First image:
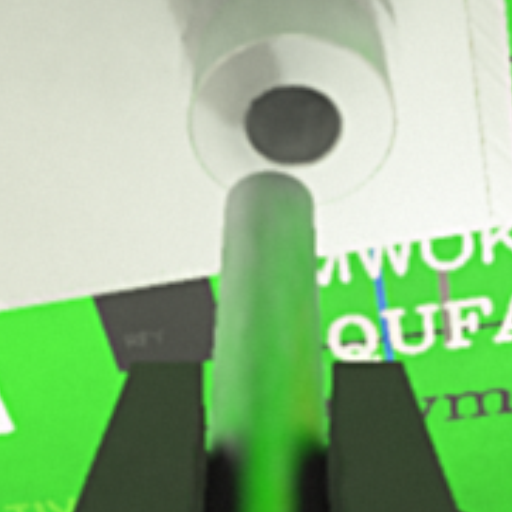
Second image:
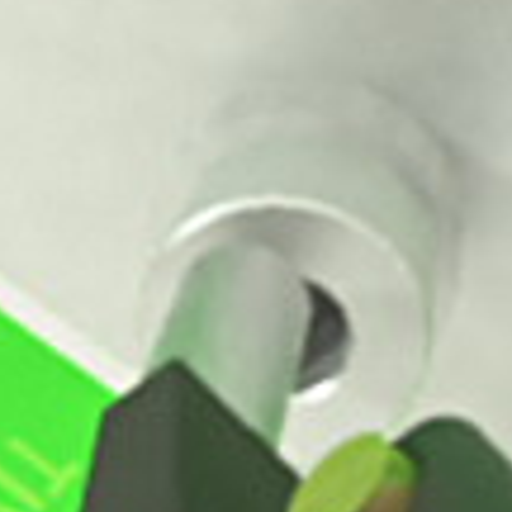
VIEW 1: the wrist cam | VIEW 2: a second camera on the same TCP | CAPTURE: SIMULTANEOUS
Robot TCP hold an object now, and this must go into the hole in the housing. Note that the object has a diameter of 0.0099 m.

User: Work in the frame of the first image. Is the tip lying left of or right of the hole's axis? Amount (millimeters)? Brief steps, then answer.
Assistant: Tip at (269,199), hole at (292,128)
Gap along the axis ≈ 5.3 mm
Pushed straight in, it lands at (270,171)
Its miss has a component of 23.2 px left
Scale that way ≈ 8.85 px/mm
Offset = 23.2 / 8.85 = 2.6 mm
=> Left, 2.6 mm
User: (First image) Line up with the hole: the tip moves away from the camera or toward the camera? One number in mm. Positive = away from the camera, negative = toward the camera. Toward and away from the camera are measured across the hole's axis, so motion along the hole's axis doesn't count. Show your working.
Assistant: The first image: tip at (269,199), hole at (292,128)
The second image: tip at (245,295), hole at (280,338)
Let g be the gap along the axis, d the offset away from the first image's camera, and s the offset to the right in the first image
s ≈ -2.6 mm
In the first image it looks 7.8 mm out along the axis: 0.54 g + 0.84 d + 0.02 s = 7.8
In the second image it looks -2.3 mm out along the axis: 0.48 g - 0.51 d + 0.72 s = -2.3
Solving: g = 5.4 mm, d = 5.9 mm
=> -5.9
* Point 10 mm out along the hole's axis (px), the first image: (294,180)
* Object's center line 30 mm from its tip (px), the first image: (267,408)
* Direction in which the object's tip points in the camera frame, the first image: [-0.06, -0.55, 0.83]
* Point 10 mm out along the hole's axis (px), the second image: (264,402)
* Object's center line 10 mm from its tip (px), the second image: (225,360)
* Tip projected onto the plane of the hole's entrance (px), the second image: (255,264)
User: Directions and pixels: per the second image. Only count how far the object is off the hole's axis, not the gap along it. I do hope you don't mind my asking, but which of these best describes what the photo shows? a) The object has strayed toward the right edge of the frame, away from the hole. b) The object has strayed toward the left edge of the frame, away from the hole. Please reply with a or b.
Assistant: b
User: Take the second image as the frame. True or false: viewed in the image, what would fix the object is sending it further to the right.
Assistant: True
